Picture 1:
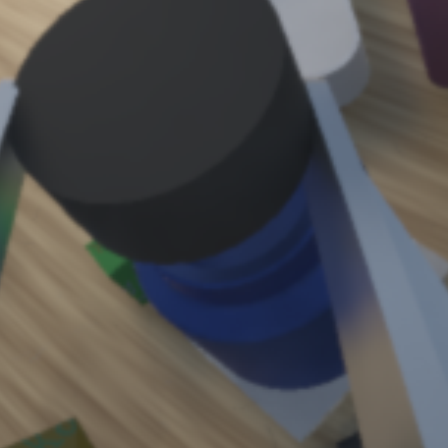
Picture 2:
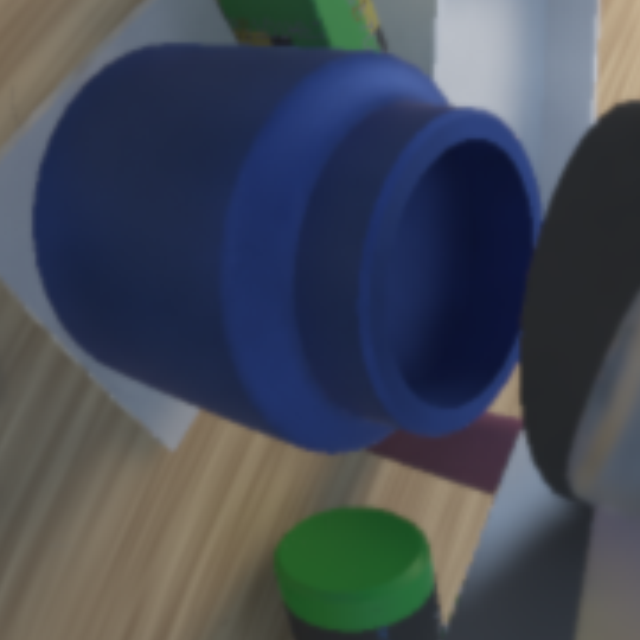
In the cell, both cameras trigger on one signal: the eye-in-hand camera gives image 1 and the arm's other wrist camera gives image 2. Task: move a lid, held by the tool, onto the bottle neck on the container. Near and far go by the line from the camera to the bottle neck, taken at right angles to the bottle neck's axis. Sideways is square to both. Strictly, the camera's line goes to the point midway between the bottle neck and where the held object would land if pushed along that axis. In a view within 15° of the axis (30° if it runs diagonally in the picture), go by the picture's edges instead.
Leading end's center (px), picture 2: (616, 302)

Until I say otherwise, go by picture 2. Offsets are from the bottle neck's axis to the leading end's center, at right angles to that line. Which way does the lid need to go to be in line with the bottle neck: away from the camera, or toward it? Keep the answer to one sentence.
It needs to go away from the camera.

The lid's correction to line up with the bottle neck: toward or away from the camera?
Away
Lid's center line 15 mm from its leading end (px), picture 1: (161, 106)
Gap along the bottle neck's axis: 27 mm
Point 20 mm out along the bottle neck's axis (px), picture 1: (197, 149)

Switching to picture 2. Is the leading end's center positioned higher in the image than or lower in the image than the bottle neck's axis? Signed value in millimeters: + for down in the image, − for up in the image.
0

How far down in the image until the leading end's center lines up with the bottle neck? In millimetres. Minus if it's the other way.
0
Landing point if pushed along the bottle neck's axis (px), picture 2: (458, 276)
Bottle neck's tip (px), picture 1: (225, 188)
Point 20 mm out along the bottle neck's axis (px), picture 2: (579, 293)
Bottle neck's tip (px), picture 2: (469, 275)
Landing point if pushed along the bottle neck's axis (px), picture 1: (224, 199)
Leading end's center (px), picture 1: (185, 144)
